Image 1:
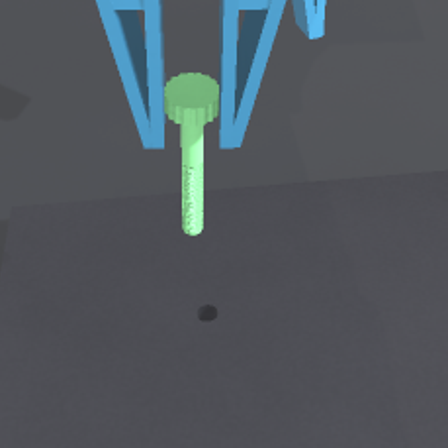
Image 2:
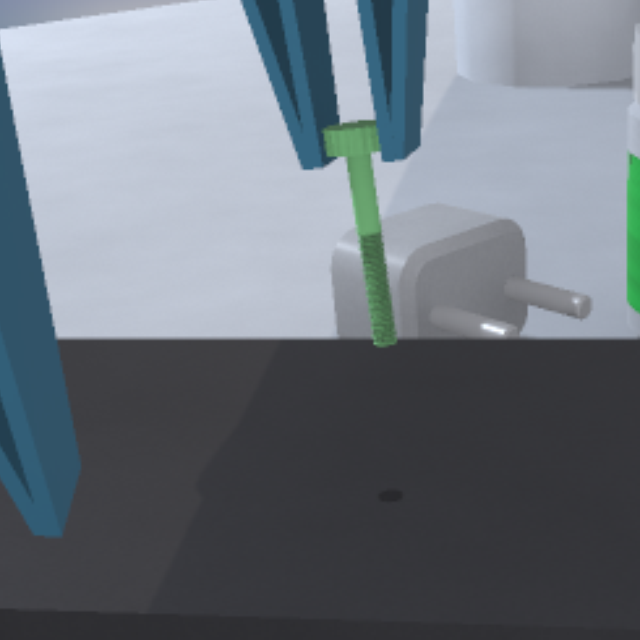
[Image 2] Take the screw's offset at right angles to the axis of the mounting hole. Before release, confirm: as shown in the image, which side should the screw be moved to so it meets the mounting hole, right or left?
Left

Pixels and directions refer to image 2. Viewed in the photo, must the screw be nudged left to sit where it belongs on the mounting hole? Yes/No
Yes

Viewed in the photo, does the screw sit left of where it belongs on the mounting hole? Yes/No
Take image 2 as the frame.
No

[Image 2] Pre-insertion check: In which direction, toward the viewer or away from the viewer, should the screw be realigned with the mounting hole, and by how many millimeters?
Toward the viewer, 1.3 mm

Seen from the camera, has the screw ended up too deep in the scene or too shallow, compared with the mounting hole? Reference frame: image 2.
Too deep

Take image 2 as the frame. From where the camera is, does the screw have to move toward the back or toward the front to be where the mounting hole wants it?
front

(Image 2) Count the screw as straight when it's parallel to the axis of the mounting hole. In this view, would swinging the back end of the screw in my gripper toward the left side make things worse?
Yes

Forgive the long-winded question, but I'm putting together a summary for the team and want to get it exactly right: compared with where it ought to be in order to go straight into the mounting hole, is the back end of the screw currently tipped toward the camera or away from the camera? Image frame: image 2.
Away
